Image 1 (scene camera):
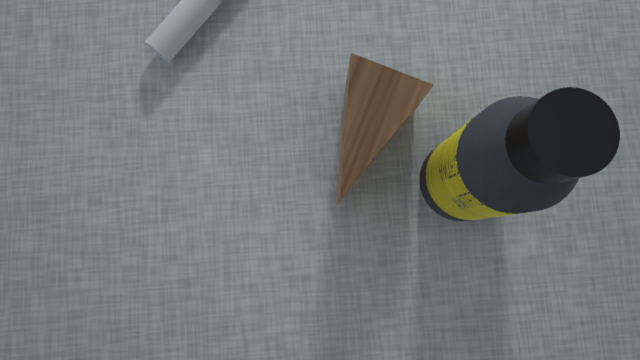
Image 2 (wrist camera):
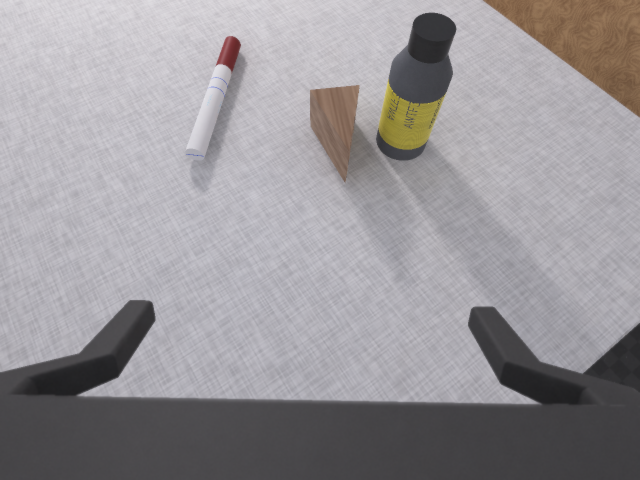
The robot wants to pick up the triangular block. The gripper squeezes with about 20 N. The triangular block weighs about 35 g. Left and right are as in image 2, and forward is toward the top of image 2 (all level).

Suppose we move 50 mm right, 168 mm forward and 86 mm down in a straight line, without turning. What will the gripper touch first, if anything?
Nothing
